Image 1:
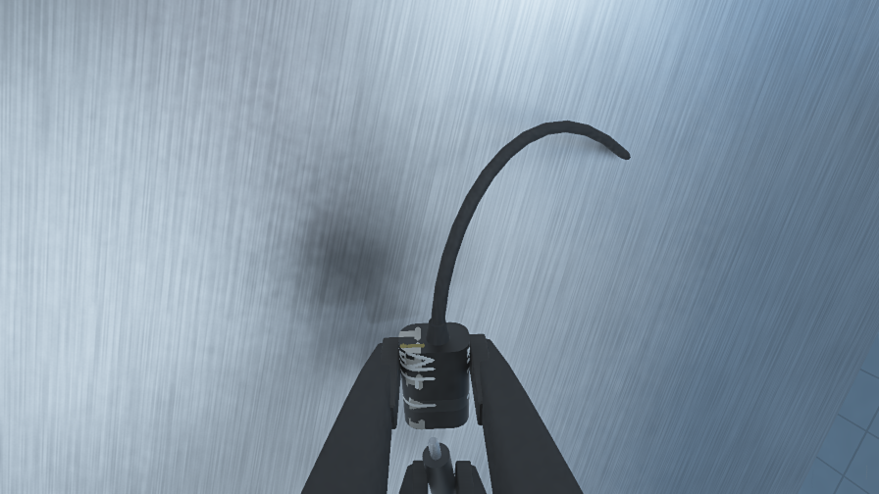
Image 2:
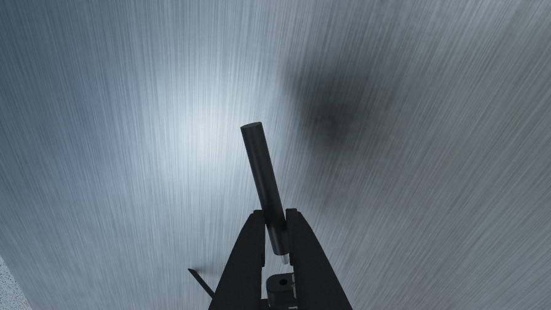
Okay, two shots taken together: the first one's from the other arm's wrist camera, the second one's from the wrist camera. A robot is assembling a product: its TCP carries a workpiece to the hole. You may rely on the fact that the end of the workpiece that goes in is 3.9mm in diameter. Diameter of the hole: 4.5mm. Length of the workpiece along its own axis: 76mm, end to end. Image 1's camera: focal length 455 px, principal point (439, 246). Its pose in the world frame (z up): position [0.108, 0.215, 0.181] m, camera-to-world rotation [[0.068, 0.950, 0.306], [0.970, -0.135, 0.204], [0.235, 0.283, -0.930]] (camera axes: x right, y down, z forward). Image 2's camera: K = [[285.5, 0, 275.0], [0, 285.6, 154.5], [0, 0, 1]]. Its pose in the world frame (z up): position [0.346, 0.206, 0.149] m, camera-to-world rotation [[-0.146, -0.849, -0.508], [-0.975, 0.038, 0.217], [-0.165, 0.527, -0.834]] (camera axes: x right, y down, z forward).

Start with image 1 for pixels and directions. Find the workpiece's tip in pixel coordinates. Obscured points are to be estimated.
(432, 440)

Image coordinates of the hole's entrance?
(440, 414)

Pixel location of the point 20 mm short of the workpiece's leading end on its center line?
(440, 473)

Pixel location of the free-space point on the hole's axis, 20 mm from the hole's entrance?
(441, 453)

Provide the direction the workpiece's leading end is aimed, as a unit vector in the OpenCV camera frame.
[-0.13, -0.84, -0.53]

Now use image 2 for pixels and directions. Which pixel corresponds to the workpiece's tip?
(286, 262)

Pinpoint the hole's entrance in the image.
(283, 282)

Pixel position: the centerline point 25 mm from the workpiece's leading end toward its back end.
(275, 221)

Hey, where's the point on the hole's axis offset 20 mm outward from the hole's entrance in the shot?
(279, 252)

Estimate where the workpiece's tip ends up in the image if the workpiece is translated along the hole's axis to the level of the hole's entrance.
(288, 281)

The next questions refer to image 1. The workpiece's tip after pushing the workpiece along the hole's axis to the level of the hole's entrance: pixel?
(431, 414)

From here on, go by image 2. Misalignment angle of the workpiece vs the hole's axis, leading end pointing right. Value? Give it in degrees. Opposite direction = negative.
6.2

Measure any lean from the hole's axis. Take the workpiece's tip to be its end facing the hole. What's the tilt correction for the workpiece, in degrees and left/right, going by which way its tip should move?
6.2° left

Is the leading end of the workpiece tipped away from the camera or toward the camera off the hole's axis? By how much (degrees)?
3.6° toward

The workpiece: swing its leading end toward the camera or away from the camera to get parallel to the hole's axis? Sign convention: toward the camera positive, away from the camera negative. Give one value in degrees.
-3.6

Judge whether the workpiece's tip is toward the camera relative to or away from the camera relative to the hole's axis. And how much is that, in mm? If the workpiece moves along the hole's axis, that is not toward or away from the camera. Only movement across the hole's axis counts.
0.2 mm toward

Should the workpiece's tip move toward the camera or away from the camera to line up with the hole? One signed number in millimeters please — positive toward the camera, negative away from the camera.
-0.2

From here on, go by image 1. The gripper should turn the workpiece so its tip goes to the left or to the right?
So the tip goes to the right.

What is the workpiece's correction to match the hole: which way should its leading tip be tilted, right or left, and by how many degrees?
Right, 6.3 degrees
